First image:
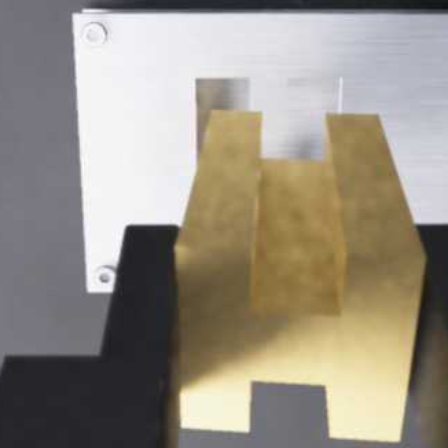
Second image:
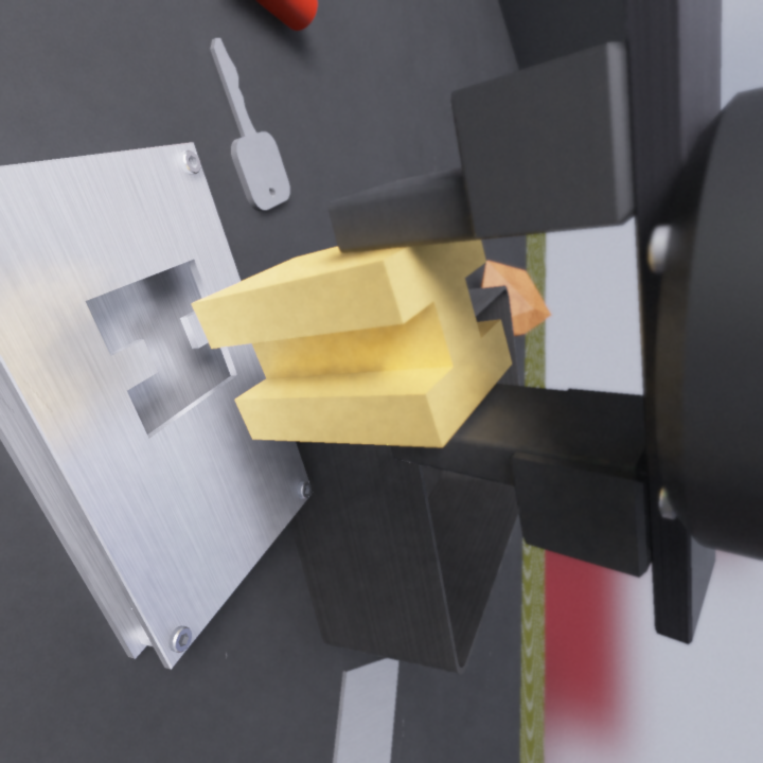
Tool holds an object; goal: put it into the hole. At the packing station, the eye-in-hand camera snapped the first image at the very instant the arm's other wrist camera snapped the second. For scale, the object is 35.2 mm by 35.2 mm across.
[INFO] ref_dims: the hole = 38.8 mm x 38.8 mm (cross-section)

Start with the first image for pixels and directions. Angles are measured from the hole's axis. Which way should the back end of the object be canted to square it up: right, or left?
It should be canted right.
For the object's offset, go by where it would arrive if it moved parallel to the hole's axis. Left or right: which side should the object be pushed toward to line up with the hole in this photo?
left
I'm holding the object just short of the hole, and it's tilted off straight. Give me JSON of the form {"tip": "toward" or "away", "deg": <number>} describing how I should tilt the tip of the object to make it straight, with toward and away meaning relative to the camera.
{"tip": "away", "deg": 8}
